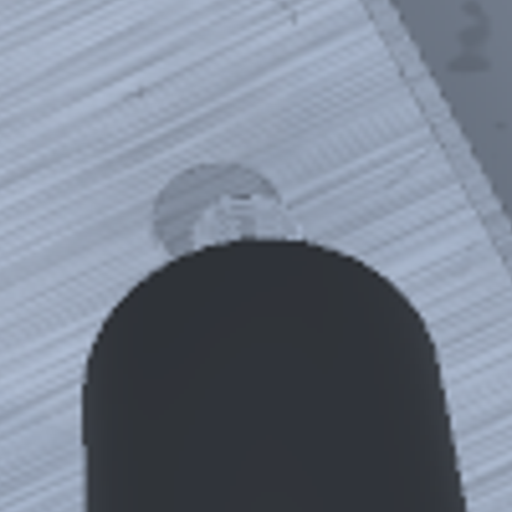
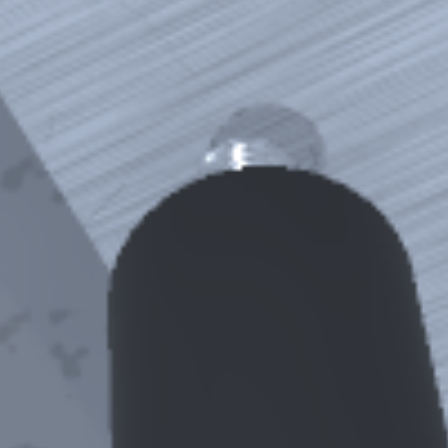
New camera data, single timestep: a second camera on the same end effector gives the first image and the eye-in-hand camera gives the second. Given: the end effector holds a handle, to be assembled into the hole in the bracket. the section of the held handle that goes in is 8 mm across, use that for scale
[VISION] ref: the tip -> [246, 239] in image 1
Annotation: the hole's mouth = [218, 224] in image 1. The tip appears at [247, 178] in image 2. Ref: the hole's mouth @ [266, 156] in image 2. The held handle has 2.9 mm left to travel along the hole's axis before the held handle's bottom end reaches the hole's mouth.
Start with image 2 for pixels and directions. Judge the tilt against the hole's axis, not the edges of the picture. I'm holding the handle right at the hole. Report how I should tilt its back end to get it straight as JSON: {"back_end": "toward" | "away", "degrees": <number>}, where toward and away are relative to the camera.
{"back_end": "away", "degrees": 2}
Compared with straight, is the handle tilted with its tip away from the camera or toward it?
It's tilted with its tip away from the camera.
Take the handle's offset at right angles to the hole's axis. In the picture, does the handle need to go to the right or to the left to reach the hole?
It needs to go to the right.
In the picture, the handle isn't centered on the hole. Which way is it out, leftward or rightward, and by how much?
Leftward, 2 mm
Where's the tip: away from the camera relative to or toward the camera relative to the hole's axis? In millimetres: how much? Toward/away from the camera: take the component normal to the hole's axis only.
0 mm
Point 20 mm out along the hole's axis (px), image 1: [233, 372]
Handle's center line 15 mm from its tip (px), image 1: [258, 359]
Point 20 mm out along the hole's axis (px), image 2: [283, 294]
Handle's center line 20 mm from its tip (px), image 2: [262, 311]
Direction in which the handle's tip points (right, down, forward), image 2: [-0.01, -0.31, 0.95]
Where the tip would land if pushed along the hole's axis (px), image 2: [245, 160]
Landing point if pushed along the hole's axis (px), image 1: [243, 220]
